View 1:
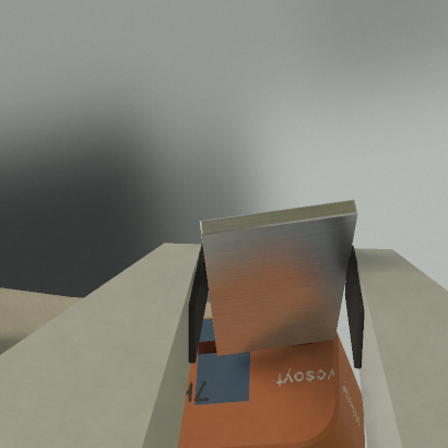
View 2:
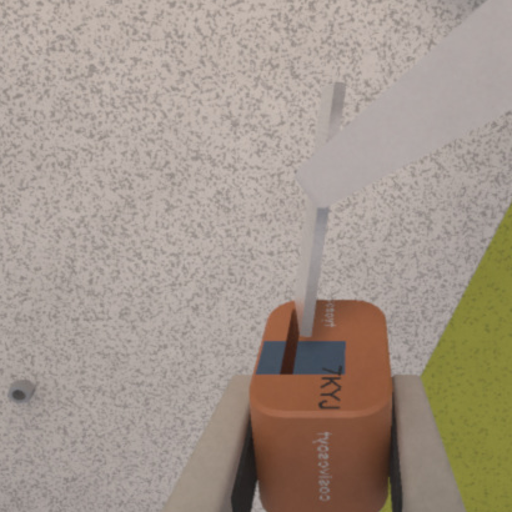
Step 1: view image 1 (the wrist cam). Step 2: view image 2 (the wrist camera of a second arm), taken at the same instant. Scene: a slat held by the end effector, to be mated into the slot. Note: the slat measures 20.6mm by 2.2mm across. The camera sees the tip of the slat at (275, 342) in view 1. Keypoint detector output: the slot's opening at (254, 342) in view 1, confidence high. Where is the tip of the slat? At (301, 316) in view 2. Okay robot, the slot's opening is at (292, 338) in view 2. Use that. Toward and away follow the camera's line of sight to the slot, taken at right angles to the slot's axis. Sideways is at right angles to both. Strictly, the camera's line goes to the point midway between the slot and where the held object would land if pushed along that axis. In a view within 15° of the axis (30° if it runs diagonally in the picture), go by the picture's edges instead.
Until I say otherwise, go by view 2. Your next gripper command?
Tilt the slat's back end 10.1° left and 12.9° closer to the camera, pivoting on its tip. Turn it 9.0° clockwise, as seen from its back end. Shift the slat 2.2 mm left and 4.1 mm closer to the camera. Then push it straight in.
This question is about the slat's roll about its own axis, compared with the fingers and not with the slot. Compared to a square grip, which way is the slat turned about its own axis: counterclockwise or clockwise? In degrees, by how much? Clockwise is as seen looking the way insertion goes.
10.5° counterclockwise
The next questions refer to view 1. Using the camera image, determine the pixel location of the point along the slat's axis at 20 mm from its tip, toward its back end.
(276, 299)
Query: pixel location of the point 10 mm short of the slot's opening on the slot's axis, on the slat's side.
(240, 315)
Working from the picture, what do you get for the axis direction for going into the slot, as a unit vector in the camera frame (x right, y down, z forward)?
[0.27, 0.56, 0.78]
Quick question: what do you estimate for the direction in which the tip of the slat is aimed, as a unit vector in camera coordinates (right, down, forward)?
[0.03, 0.45, 0.89]
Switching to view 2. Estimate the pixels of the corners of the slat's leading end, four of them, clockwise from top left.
(294, 298), (303, 298), (311, 337), (299, 336)
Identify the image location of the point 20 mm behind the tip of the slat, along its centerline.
(314, 225)
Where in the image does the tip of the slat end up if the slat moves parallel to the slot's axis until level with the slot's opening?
(302, 325)
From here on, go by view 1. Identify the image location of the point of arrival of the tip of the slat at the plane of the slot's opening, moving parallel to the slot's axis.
(278, 348)
